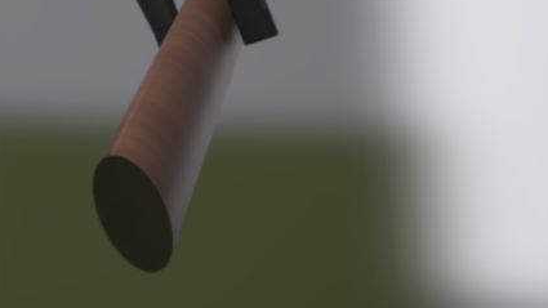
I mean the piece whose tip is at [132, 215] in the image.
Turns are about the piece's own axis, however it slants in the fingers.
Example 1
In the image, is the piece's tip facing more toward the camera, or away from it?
Toward

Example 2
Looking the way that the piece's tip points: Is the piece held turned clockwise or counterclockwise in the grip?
Counterclockwise

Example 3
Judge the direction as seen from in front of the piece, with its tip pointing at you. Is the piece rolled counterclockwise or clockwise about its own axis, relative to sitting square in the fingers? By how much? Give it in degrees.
Clockwise, 18°
